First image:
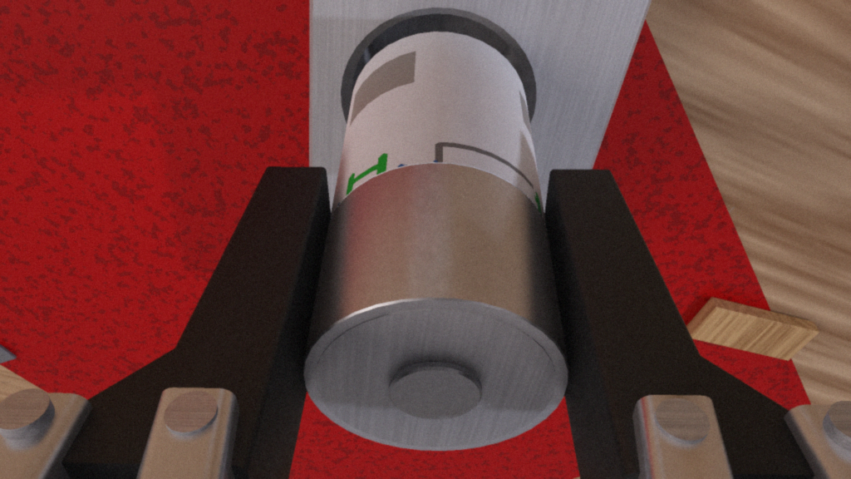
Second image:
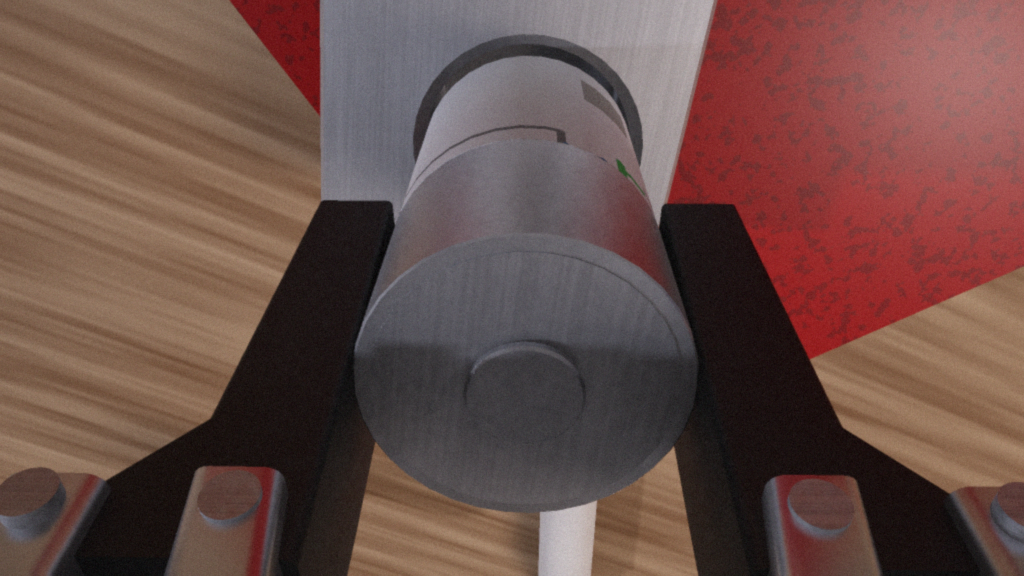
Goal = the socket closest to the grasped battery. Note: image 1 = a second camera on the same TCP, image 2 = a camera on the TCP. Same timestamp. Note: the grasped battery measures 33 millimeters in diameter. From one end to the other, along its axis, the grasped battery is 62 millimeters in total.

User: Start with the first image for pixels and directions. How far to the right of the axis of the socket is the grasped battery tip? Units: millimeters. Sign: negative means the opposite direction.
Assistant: 0

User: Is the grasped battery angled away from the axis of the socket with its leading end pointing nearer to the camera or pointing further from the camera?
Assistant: Nearer

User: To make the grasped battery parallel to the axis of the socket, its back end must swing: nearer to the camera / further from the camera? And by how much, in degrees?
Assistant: 2 deg nearer
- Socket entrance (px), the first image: (438, 102)
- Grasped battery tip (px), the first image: (438, 111)
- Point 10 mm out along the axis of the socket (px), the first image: (438, 130)
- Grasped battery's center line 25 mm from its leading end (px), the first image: (437, 197)
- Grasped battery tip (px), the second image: (527, 158)
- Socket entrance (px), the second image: (527, 150)
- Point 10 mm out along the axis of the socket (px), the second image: (527, 175)
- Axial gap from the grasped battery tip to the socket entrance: 3 mm
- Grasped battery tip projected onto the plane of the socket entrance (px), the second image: (527, 150)
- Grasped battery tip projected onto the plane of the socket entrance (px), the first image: (438, 102)
